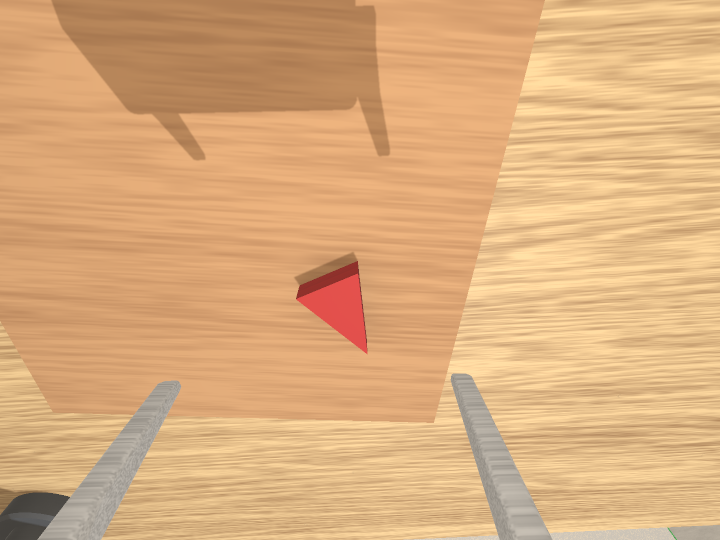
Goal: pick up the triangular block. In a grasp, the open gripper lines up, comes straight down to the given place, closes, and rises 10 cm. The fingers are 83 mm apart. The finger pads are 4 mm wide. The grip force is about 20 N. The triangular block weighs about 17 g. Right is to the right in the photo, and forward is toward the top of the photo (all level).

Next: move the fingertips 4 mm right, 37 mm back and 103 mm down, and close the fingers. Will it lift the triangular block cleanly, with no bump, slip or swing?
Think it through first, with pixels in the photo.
Open fingertips: [276, 297] and [407, 294]
Their height above the table: 5 mm
Way in: clear.
The fingers overlap it by 10 mm from their tips.
Width at the pads: 34 mm
Once gripped, the pads press on it about 20° from head-on.
Weight: about 17 g
Center of mass: [341, 303], 7 mm horizontally from the middle of where it's gripped
The pads can hold that.
Answer: Yes.
